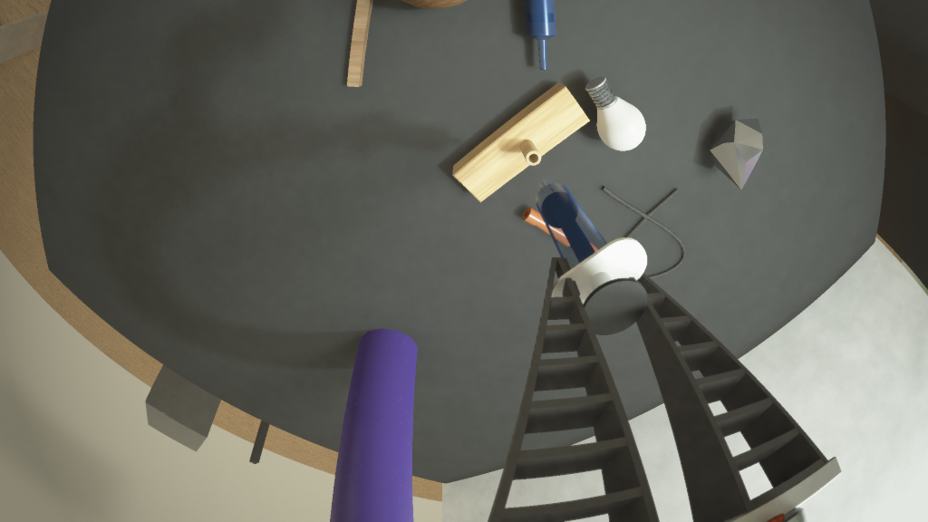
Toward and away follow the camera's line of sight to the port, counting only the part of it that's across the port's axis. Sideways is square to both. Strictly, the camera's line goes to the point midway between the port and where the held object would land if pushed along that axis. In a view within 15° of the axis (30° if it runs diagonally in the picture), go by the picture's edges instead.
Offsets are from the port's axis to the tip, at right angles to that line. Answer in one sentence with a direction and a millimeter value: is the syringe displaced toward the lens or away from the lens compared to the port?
It is displaced 4 mm away from the lens.
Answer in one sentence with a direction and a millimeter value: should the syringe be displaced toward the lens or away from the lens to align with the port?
It should be displaced 4 mm toward the lens.
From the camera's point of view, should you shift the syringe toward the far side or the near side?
The near side
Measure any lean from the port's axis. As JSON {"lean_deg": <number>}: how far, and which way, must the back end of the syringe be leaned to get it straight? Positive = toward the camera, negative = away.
{"lean_deg": -5}
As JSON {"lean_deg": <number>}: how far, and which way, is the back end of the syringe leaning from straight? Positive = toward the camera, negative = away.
{"lean_deg": 5}
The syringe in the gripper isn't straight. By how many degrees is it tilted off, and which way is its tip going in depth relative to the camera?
5°, tip away from the camera
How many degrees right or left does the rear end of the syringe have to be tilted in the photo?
3° left.
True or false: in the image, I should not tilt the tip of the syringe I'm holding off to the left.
True
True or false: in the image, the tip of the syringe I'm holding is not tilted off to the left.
False
